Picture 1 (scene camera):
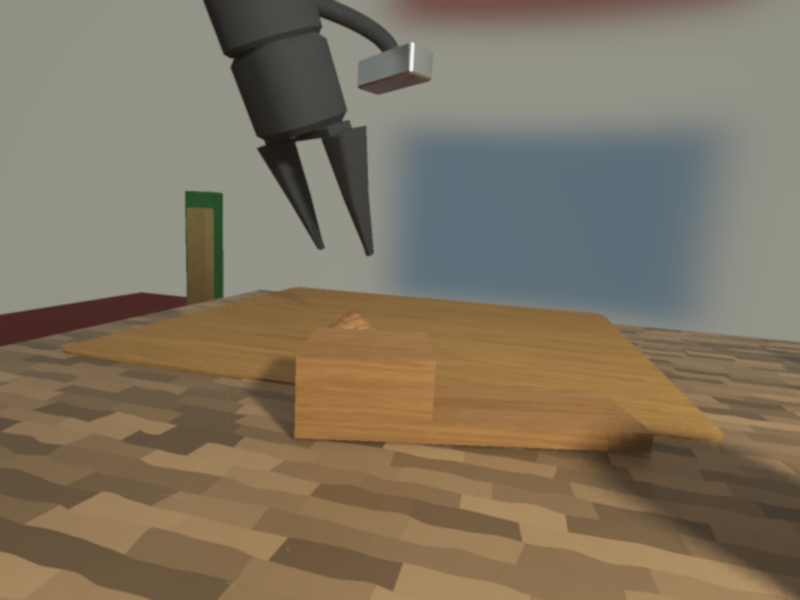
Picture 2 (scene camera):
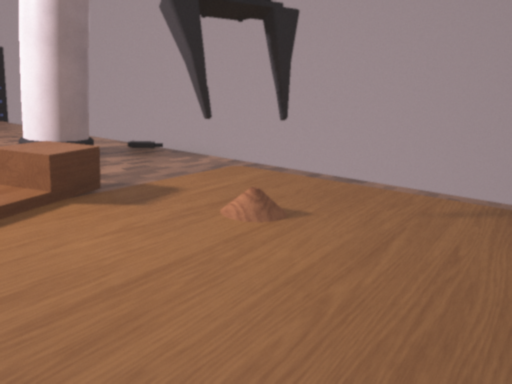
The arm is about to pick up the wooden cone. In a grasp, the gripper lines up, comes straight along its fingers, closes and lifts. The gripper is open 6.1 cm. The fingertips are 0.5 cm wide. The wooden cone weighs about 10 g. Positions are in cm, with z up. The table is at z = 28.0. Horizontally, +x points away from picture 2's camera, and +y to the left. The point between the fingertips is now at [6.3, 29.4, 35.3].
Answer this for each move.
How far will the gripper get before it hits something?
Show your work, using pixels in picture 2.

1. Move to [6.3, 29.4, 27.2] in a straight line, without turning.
Path of the gripper's tip: [247, 118] to [242, 217]
Height above the table: 7.3 cm to -0.8 cm
After 7.3 cm, a finger hits the table at [206, 211].
Answer: About 7.3 cm
